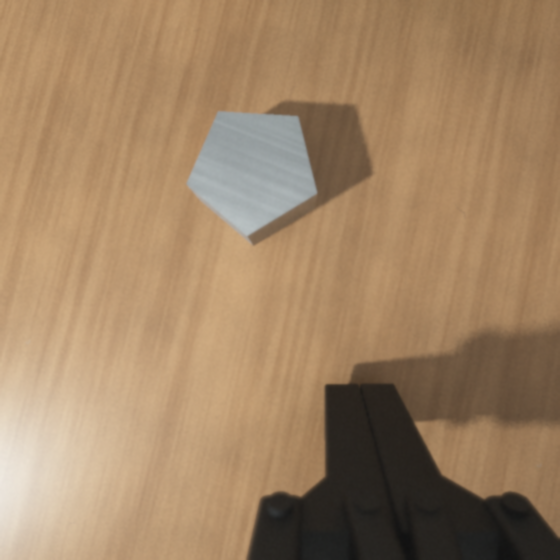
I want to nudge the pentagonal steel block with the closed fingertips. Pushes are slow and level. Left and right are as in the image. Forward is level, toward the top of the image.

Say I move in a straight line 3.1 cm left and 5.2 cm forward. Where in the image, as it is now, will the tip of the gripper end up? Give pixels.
[247, 225]

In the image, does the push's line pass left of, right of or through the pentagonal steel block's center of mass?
Left of it

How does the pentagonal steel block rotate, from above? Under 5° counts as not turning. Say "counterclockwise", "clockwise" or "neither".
clockwise
